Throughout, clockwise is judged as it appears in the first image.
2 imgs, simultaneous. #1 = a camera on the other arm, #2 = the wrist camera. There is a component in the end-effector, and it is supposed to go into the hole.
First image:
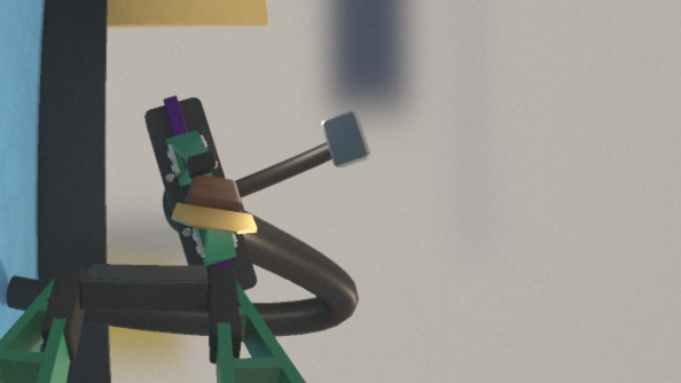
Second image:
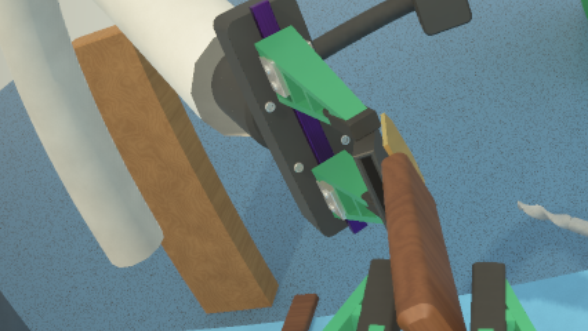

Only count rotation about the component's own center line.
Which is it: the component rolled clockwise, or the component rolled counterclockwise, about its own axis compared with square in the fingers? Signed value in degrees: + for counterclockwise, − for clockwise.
-27
